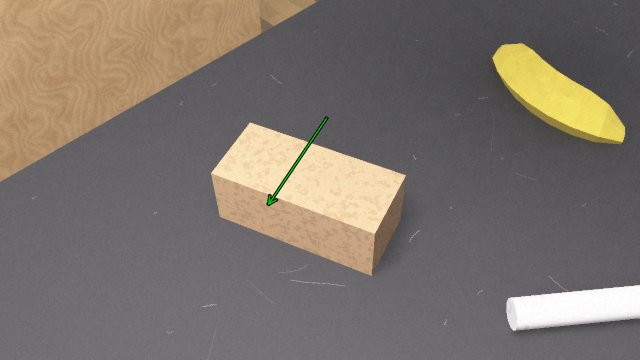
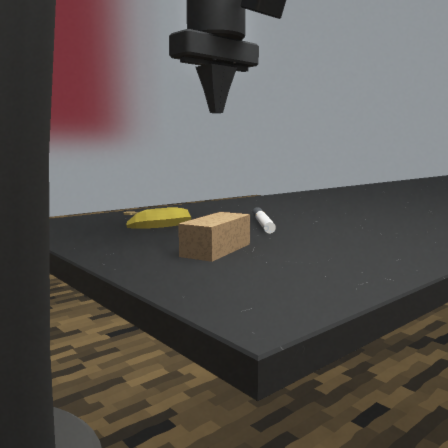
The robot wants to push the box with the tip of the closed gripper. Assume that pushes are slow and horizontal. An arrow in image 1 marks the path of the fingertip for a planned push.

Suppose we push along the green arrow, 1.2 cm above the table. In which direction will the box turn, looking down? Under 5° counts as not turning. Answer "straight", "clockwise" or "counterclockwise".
counterclockwise
